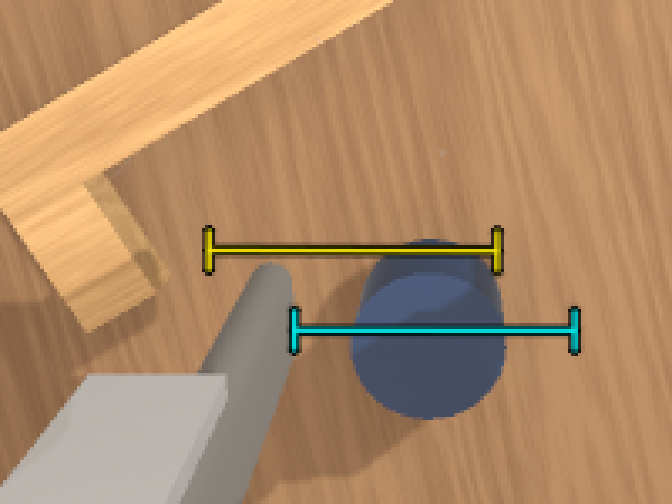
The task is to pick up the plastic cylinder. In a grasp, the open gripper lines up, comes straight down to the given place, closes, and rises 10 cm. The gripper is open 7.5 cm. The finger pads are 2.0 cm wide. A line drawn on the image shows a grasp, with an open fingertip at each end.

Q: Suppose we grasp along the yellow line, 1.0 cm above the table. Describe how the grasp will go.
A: A finger catches its edge, and pushes it aside.
